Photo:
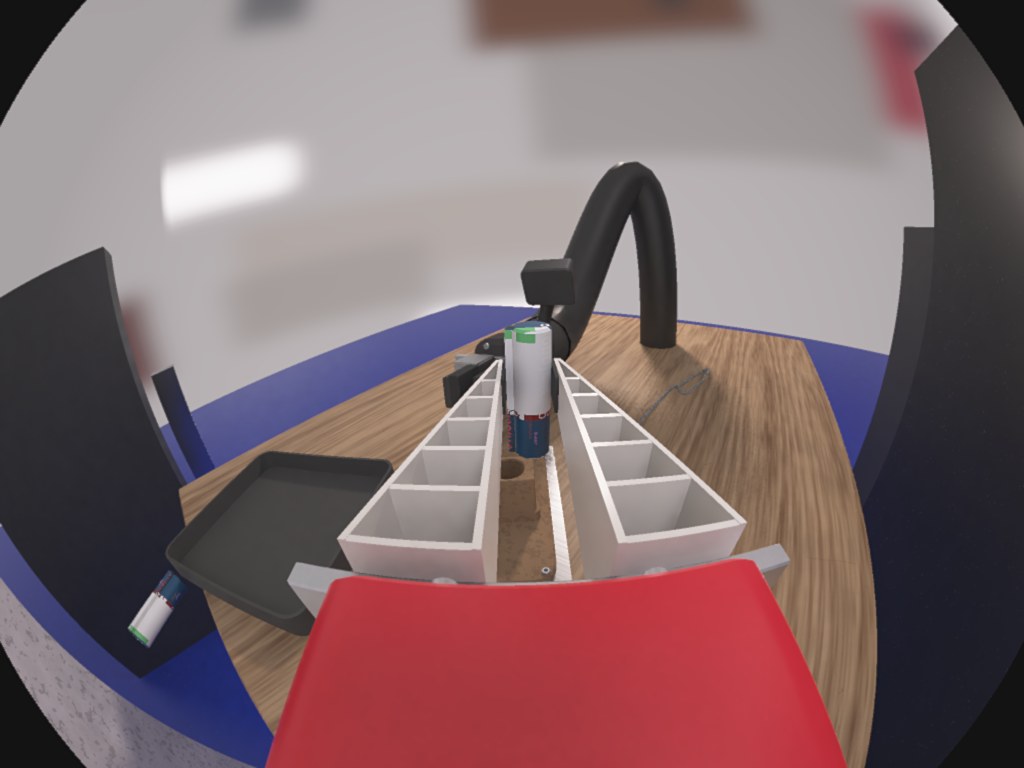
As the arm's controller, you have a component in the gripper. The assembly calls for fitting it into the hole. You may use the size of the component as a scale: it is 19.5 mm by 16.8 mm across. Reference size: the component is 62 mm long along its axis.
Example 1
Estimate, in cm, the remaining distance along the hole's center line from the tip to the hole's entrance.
1.61 cm

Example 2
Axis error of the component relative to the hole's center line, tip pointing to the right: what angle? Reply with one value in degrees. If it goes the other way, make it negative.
-4

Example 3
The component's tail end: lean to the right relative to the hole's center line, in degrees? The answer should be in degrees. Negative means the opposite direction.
4

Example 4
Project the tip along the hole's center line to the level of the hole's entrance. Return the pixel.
(534, 476)

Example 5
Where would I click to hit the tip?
(532, 450)

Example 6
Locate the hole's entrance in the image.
(508, 468)

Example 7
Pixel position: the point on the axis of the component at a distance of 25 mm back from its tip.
(531, 404)

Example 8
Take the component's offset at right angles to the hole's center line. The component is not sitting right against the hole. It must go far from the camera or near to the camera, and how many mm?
Far from the camera, by 8.8 mm.

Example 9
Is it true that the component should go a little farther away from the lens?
Yes

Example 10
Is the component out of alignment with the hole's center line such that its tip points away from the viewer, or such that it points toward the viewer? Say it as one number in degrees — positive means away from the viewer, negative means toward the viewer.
1

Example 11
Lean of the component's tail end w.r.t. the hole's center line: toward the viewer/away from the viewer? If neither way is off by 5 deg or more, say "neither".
neither

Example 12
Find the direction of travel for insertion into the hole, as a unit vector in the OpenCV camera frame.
[0.09, 0.91, 0.40]

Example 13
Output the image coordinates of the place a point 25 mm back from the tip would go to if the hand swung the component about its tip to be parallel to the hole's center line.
(528, 404)
